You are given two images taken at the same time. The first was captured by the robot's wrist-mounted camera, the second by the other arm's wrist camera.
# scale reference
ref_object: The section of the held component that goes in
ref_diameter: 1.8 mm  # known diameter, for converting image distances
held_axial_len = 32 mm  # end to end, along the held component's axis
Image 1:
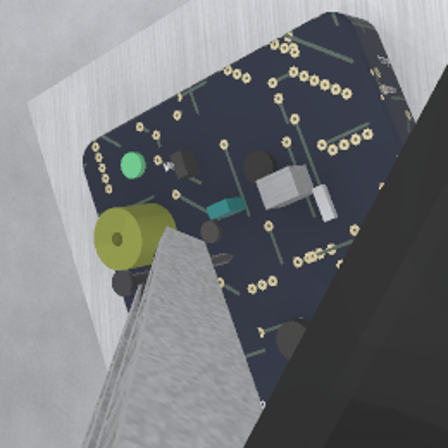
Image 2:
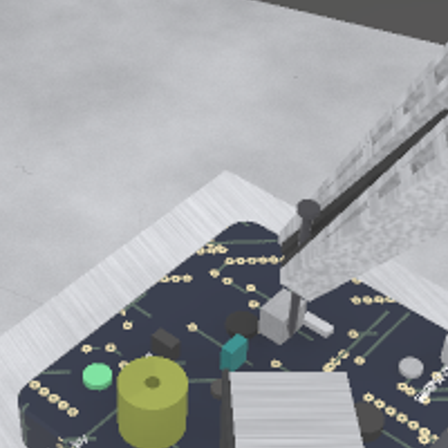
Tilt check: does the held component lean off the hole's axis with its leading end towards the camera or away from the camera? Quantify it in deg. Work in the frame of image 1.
0 degrees
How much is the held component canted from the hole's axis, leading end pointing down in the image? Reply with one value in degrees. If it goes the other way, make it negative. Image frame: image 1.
0
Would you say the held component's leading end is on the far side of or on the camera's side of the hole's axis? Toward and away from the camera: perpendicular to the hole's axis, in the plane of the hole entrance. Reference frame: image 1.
camera's side
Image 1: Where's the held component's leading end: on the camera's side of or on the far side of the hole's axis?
camera's side
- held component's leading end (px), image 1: (233, 256)
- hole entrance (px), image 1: (117, 239)
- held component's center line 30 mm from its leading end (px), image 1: (131, 281)
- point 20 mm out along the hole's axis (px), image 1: (47, 251)
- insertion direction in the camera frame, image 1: [0.55, 0.02, 0.83]
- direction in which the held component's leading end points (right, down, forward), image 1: [0.55, 0.02, 0.83]
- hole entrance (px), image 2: (152, 382)
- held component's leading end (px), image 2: (290, 337)
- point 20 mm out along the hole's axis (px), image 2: (153, 305)
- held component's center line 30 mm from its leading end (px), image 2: (307, 217)
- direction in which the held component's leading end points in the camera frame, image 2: [-0.02, 0.69, 0.73]
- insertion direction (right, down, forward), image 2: [-0.02, 0.69, 0.73]
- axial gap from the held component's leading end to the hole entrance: 0.3 mm
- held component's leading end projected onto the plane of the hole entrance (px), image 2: (290, 338)
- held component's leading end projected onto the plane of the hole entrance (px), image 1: (234, 256)
